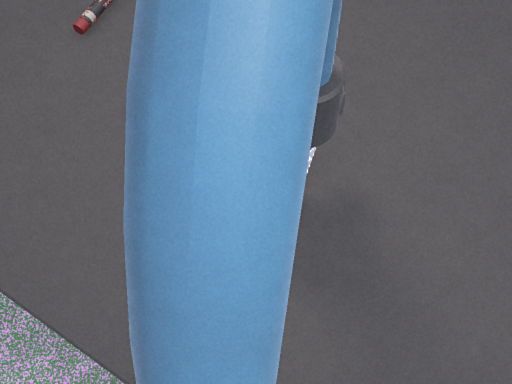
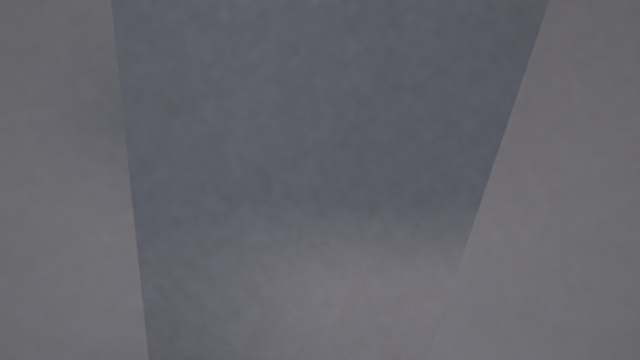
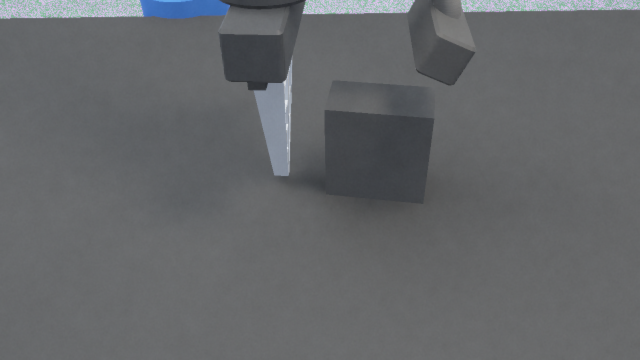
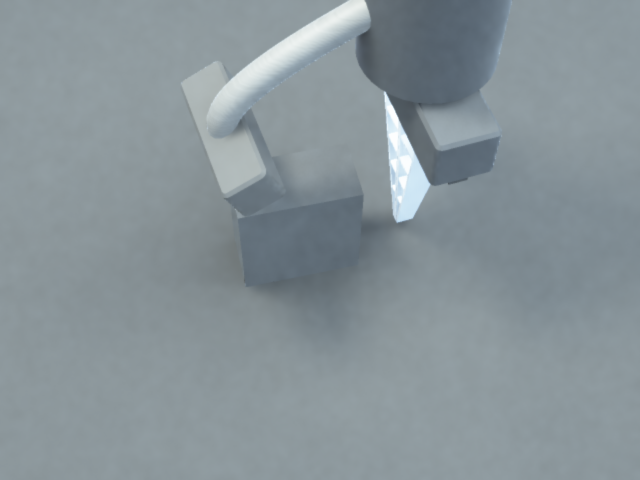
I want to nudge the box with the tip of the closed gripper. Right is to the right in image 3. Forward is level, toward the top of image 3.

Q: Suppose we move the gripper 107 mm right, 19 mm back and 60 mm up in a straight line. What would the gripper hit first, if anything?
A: The box
